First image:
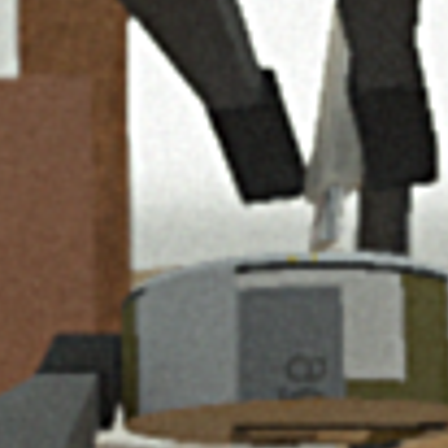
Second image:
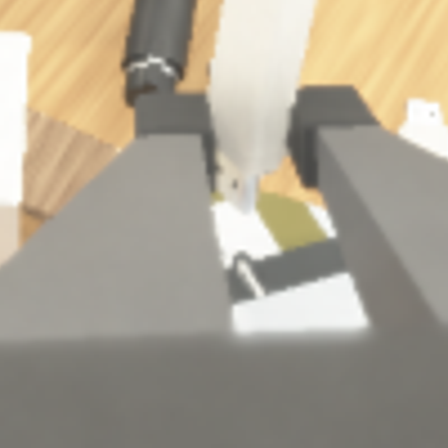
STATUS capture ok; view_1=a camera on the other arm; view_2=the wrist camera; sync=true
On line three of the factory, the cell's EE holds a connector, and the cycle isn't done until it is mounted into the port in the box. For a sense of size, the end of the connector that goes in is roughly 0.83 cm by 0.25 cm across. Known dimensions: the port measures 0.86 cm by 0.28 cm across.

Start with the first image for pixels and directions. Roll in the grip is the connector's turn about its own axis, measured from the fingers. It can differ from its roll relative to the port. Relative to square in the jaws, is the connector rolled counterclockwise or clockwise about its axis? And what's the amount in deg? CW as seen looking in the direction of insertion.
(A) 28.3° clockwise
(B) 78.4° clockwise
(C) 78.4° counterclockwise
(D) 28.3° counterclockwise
D
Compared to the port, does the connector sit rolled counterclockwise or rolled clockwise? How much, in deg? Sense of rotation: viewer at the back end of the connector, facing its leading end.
9.9° counterclockwise
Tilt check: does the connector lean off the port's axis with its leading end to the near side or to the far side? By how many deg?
1.0° to the near side
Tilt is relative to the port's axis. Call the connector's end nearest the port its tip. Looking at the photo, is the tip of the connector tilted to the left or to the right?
To the left.
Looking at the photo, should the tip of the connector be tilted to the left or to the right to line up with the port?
To the right.
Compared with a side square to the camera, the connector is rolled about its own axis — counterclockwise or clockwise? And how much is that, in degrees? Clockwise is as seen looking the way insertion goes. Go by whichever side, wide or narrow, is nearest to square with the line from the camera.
Unclear from this view: somewhere between 0.0° and 32.0° counterclockwise. I'd look again from closer, or from another side.
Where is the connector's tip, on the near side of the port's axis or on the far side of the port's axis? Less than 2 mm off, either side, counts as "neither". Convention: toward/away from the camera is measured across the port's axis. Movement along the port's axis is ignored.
far side
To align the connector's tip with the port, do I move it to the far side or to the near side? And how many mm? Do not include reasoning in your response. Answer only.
5.6 mm to the near side
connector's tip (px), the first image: [323, 246]
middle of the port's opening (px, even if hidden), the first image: [331, 299]
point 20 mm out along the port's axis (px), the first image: [327, 145]
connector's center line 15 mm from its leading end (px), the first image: [338, 137]
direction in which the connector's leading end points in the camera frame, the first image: [-0.15, 0.97, -0.17]
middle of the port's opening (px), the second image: [251, 274]
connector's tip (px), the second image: [231, 195]
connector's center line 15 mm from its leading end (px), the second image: [250, 95]
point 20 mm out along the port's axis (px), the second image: [252, 148]
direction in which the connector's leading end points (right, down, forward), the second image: [-0.11, 0.82, 0.56]
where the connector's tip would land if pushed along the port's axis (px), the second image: [231, 245]
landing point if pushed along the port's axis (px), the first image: [324, 310]
